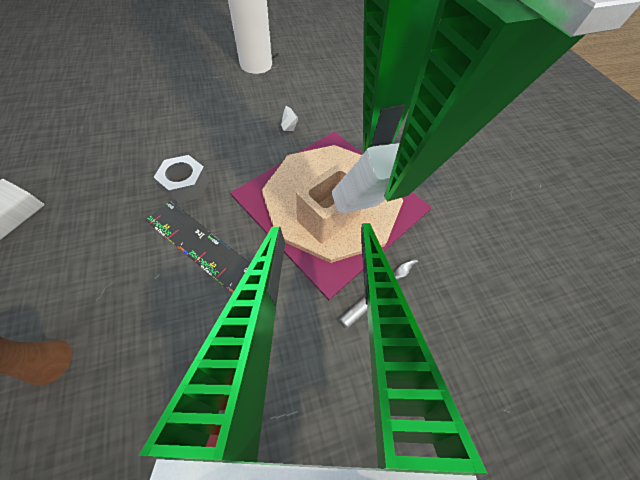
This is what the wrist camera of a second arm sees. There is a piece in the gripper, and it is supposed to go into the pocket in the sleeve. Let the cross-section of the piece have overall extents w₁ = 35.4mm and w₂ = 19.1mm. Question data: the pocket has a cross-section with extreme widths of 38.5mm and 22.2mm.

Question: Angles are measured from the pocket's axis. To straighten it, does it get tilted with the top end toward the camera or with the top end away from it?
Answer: Top away
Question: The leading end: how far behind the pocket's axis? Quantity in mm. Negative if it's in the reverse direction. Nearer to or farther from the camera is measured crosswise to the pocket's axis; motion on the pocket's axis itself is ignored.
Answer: -12.3
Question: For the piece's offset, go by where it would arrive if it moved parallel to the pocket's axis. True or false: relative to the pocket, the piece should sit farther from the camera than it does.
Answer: True
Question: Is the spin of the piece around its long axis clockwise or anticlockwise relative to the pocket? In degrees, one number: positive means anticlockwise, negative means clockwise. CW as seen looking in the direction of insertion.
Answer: -22
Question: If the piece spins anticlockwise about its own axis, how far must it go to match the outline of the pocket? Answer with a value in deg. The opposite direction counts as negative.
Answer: 22
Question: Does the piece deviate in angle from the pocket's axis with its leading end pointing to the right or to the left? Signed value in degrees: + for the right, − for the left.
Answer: -16
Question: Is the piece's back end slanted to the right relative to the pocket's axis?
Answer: yes
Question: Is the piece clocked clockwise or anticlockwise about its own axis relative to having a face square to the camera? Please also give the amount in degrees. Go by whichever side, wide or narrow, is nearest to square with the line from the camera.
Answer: clockwise, 26 degrees
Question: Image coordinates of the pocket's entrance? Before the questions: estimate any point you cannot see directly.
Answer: [333, 188]
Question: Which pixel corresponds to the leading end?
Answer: [355, 198]
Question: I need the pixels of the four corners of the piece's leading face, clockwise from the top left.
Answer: [330, 190], [371, 182], [380, 205], [338, 214]
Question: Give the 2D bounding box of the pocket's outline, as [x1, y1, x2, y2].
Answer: [308, 171, 357, 207]
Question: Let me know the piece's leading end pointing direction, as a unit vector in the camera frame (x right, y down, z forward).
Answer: [-0.29, 0.23, 0.93]
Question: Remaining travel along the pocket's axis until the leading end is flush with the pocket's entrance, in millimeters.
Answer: 9.5 mm
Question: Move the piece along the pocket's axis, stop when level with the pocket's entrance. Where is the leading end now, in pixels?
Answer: [353, 205]
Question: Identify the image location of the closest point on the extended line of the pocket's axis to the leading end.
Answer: [334, 180]
